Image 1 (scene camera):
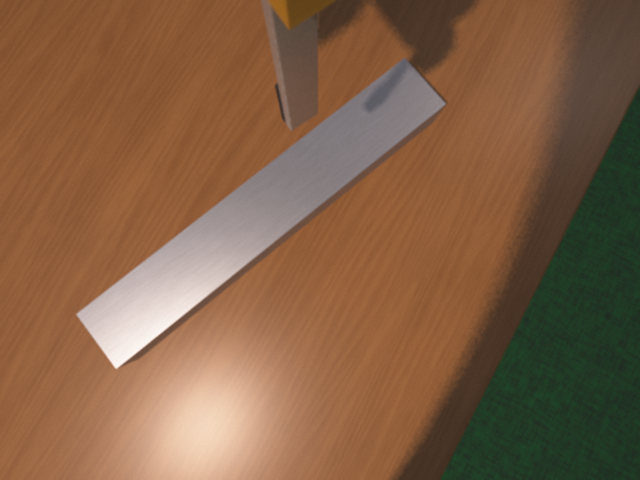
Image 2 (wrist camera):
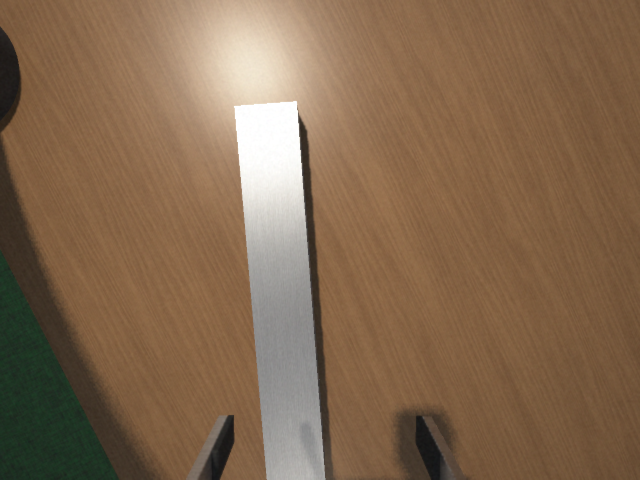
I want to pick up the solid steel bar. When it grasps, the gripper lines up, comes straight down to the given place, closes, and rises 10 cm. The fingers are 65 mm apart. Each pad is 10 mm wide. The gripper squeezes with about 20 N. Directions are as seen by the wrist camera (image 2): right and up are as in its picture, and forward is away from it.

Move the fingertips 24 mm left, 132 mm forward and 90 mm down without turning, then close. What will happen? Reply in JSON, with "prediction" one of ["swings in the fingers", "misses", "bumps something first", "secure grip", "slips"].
{"prediction": "swings in the fingers"}
